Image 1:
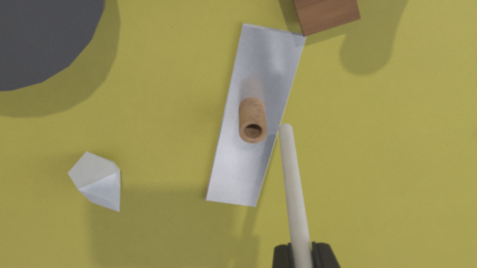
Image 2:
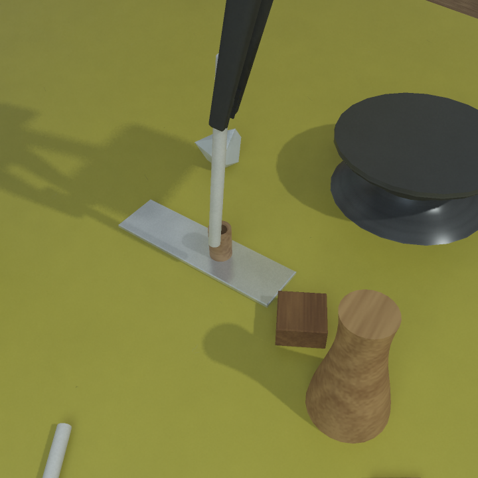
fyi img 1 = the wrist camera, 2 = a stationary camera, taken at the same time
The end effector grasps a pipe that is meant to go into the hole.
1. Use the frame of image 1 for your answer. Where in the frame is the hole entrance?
(253, 132)
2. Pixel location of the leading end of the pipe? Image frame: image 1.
(285, 129)
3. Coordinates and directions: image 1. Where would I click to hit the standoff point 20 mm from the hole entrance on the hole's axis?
(254, 160)
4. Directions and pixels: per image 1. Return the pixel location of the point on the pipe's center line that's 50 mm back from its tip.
(294, 200)
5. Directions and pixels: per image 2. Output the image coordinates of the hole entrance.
(219, 228)
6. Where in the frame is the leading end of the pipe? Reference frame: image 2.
(214, 243)
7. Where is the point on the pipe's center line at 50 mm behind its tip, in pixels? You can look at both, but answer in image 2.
(218, 168)
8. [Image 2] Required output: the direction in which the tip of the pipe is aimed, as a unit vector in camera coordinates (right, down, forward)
[-0.07, 0.70, 0.71]
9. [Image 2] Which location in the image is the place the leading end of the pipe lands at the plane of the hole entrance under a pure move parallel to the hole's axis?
(214, 247)
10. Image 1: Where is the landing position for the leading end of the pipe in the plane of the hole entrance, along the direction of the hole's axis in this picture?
(284, 124)
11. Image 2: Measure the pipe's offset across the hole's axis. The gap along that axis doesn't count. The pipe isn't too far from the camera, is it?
No, it isn't.
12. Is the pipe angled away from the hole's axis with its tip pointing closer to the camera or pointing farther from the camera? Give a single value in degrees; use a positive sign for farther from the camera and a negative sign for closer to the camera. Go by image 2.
1
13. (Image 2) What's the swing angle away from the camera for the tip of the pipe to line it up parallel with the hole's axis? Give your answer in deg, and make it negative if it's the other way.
-1
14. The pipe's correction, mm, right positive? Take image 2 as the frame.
3.2 mm
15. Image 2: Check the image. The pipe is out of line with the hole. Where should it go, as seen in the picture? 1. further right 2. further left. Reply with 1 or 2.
1
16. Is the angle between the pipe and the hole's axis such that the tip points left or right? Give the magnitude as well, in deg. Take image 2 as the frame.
left, 5 deg
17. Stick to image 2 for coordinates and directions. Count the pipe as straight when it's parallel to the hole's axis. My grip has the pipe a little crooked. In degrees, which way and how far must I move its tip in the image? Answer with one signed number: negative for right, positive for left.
-5°
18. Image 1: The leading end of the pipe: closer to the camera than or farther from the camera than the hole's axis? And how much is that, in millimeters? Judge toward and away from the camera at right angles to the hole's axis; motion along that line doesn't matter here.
closer, 2.5 mm
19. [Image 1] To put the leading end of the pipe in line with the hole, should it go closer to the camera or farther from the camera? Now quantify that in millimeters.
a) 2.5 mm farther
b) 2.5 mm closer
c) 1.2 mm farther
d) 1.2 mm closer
a
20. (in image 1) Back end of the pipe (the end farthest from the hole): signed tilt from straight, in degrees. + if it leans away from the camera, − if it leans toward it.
-5°
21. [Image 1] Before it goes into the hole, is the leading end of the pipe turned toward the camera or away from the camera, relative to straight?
away
